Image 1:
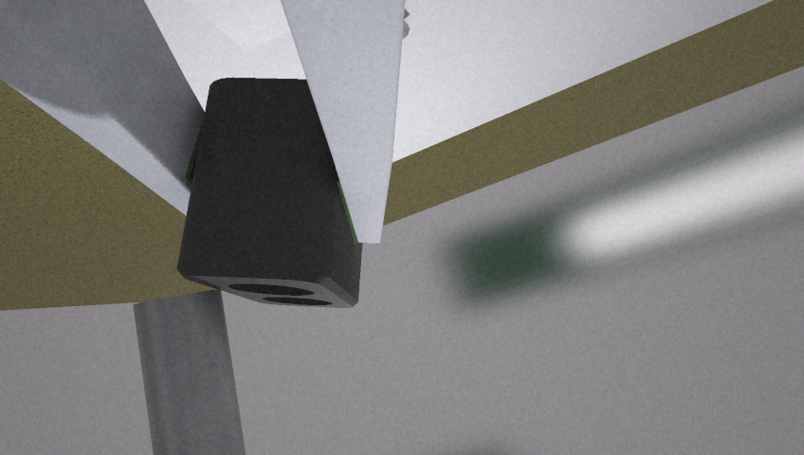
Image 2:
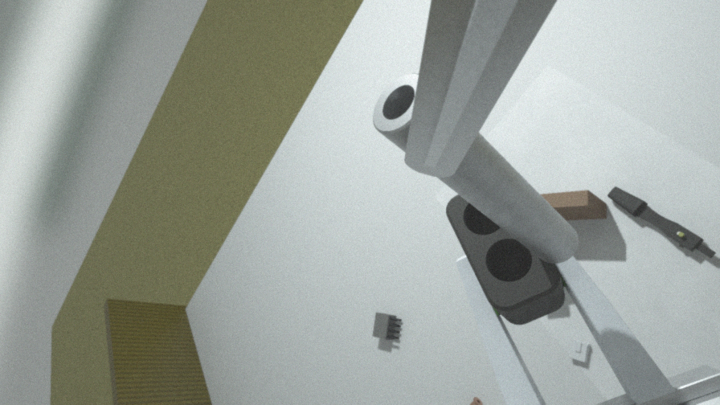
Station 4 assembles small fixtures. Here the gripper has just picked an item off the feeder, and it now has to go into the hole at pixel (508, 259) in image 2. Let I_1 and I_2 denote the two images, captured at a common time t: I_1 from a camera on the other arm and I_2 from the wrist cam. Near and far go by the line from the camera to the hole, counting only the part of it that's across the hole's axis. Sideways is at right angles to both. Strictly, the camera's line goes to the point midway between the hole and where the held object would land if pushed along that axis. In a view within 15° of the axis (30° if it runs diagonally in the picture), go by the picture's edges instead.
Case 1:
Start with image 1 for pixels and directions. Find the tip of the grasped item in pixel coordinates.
(178, 296)
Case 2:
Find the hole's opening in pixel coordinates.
(271, 290)
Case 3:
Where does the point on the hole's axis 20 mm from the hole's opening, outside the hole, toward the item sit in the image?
(261, 373)
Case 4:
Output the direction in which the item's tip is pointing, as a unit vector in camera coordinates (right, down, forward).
[-0.19, -0.98, 0.09]
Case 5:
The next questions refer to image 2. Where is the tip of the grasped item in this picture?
(555, 242)
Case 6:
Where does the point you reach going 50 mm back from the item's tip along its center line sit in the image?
(506, 198)
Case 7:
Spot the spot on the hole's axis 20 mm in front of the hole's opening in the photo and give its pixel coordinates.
(501, 247)
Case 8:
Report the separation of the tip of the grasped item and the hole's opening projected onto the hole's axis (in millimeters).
3 mm
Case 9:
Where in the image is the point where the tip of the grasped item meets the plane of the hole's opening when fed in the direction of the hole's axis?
(556, 244)
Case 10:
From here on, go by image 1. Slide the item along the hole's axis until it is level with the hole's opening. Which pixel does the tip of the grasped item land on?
(180, 284)
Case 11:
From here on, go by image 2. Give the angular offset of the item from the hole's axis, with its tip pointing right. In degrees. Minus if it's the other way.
14
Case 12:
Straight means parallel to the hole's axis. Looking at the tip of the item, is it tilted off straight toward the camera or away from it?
Toward
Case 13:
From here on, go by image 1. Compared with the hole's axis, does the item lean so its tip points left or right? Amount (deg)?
Left, 16°
